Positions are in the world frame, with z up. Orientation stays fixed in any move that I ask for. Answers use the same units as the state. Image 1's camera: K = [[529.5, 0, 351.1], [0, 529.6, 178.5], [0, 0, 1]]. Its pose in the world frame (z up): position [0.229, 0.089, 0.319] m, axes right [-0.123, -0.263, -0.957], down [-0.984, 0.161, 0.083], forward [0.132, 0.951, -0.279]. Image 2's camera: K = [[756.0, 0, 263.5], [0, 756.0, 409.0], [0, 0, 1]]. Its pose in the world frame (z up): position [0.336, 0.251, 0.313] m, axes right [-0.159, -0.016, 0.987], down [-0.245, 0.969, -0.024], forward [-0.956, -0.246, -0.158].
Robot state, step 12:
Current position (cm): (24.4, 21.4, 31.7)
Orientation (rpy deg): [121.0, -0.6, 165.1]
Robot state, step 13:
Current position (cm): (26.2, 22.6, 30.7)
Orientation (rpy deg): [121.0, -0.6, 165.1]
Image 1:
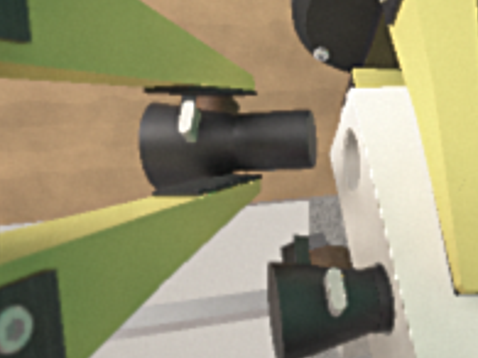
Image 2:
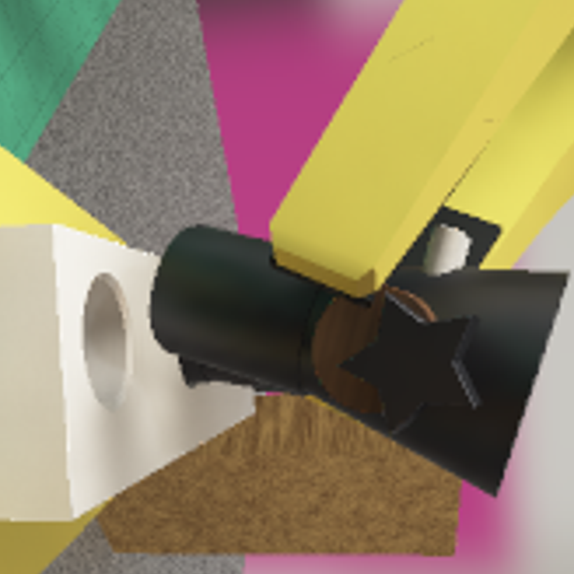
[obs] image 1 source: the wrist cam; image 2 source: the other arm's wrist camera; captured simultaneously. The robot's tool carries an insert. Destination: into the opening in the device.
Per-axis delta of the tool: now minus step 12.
(1.8, 1.2, -1.0)
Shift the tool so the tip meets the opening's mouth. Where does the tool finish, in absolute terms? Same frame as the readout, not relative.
(25.7, 23.0, 29.7)
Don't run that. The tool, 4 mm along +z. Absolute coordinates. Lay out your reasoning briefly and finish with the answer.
Now at (26.2, 22.6, 30.7)
Move by (0.0, 0.0, 0.4)
x: 26.2 + 0.0 = 26.2
y: 22.6 + 0.0 = 22.6
z: 30.7 + 0.4 = 31.1
So: (26.2, 22.6, 31.1)
